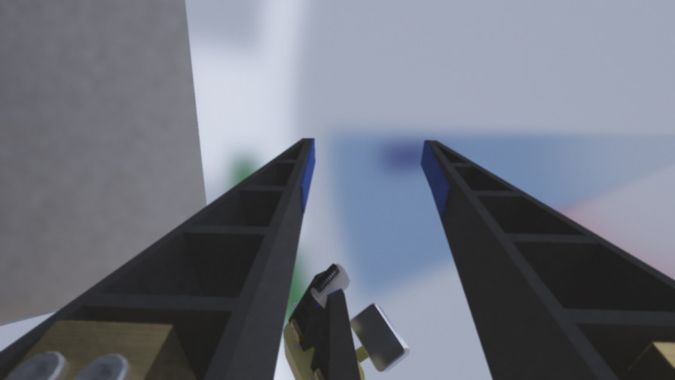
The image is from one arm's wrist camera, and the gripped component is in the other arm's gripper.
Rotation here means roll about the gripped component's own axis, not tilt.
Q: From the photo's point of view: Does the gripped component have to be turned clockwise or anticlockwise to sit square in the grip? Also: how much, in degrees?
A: 14° clockwise
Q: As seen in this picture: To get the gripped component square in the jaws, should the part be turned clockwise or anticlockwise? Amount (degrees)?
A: 14° clockwise
